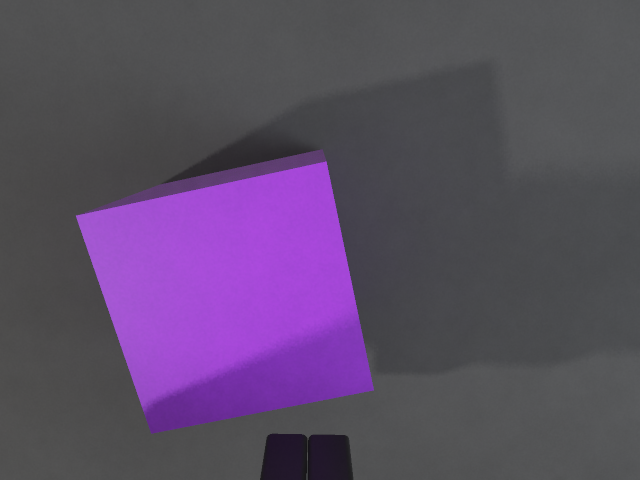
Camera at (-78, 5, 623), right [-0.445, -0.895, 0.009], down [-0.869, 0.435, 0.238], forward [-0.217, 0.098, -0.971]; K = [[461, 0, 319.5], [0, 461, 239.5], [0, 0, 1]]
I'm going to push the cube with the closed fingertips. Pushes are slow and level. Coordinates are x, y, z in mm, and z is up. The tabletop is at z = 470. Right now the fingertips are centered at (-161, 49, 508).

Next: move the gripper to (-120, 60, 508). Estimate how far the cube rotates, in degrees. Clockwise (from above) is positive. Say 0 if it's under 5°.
21

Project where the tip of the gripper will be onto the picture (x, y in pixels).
(204, 362)
